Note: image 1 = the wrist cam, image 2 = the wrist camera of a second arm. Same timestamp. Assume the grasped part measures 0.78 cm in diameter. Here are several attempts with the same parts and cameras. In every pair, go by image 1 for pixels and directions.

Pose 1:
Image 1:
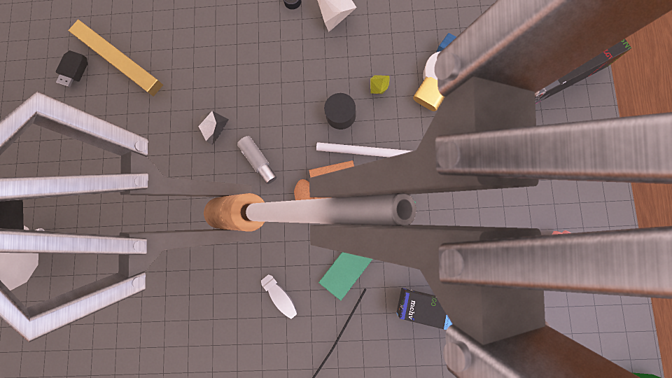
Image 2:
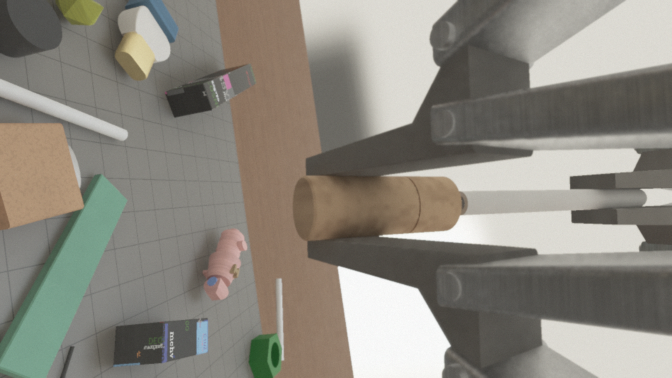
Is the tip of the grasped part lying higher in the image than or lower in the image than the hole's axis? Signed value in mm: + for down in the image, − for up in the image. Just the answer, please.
0.0
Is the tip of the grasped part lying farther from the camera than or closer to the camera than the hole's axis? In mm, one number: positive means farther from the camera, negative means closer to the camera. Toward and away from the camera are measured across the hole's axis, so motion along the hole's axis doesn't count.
-0.1

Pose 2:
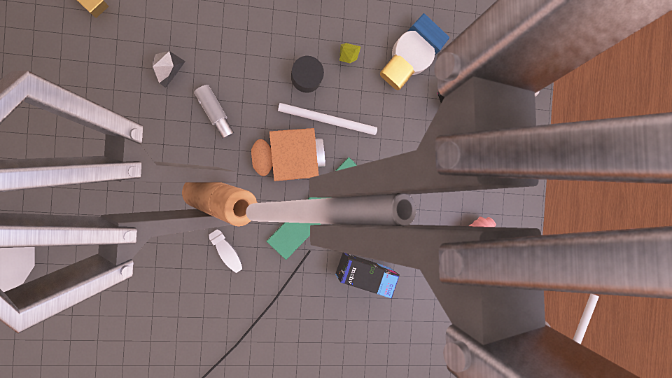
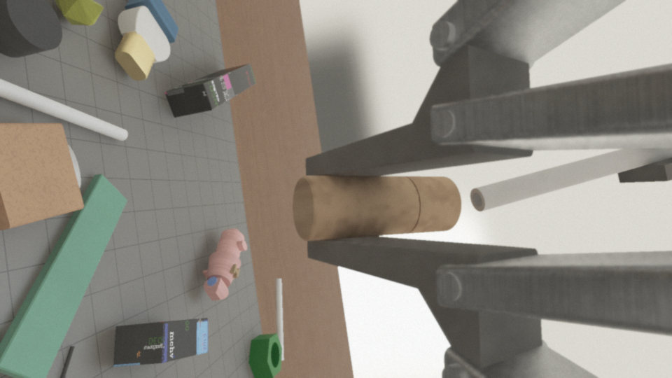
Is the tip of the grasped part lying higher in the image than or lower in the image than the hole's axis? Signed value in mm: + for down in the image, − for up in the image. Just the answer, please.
-0.4
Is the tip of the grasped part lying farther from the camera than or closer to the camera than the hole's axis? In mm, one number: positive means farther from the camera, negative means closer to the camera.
-1.5

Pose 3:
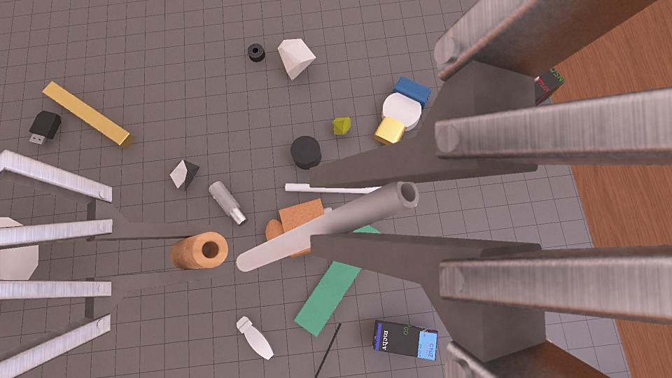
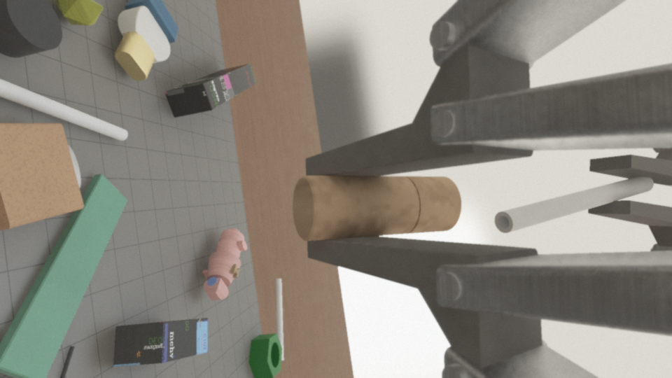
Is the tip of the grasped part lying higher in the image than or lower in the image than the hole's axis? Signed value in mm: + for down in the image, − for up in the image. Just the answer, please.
7.4
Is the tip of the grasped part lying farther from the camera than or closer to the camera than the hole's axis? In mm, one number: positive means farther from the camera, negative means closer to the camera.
4.4

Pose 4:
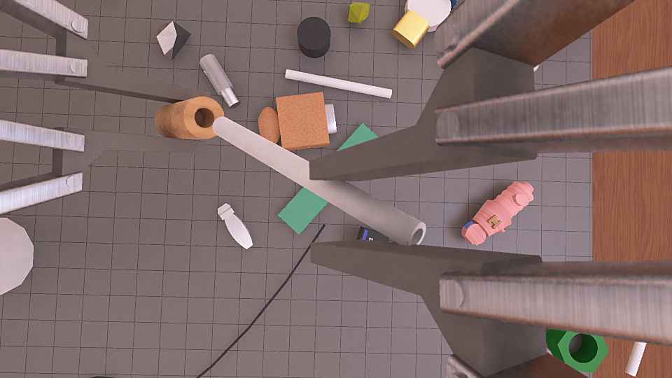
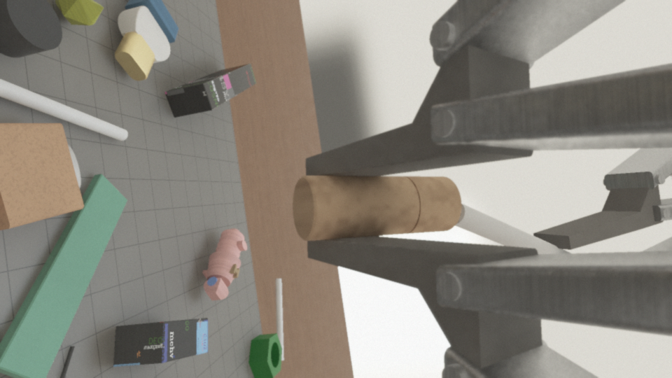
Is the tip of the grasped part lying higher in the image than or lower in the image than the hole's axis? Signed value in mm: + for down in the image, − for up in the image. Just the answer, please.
4.0
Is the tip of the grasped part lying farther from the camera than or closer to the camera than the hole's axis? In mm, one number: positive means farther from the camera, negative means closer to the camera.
3.1

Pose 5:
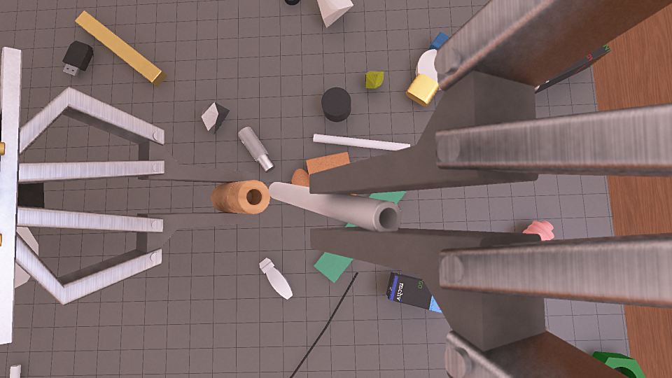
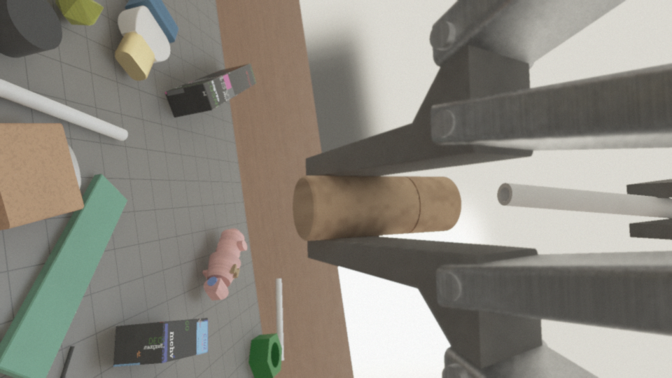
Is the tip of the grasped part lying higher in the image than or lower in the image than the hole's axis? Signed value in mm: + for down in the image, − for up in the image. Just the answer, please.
-2.6
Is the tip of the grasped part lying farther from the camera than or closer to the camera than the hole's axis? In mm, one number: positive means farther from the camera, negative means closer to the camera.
0.1

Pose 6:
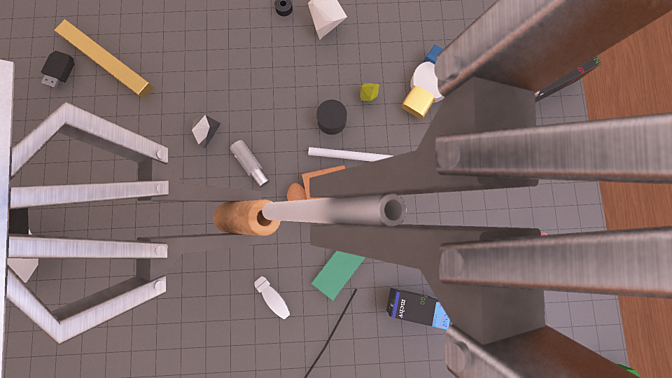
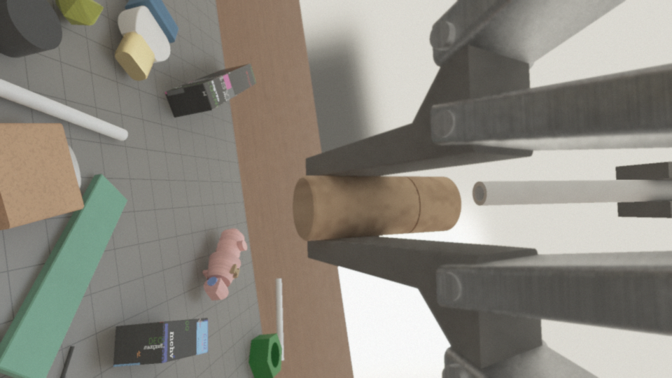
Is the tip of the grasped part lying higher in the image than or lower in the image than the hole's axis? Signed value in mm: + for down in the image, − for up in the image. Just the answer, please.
-2.9
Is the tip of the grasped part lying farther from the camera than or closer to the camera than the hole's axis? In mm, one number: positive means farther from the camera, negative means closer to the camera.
-3.2
